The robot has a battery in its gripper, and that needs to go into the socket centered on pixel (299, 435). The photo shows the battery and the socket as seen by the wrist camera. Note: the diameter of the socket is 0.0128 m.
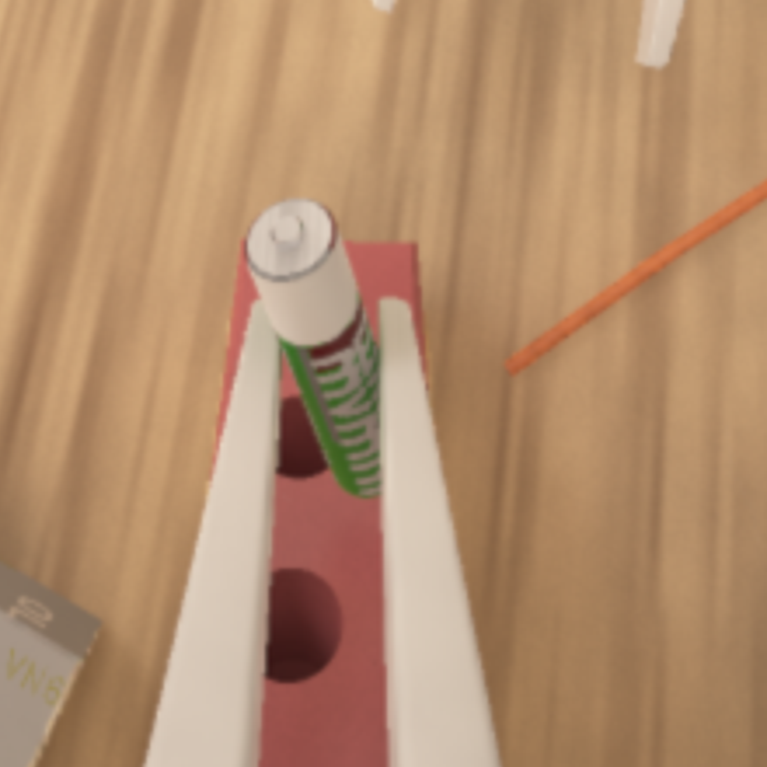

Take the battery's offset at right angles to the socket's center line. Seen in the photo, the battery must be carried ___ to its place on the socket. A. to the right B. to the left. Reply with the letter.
B
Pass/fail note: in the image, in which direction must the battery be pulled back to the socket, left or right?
Left
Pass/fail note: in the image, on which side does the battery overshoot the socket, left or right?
Right
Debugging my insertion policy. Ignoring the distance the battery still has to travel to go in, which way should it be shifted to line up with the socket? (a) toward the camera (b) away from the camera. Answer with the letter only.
b
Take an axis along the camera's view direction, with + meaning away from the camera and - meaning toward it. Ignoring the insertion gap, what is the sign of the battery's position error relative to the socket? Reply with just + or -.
-
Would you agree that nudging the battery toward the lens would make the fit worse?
Yes
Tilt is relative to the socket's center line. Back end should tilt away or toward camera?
away
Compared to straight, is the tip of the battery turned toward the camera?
No
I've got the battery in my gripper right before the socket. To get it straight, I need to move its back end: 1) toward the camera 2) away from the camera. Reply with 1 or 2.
2
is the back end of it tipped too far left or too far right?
left
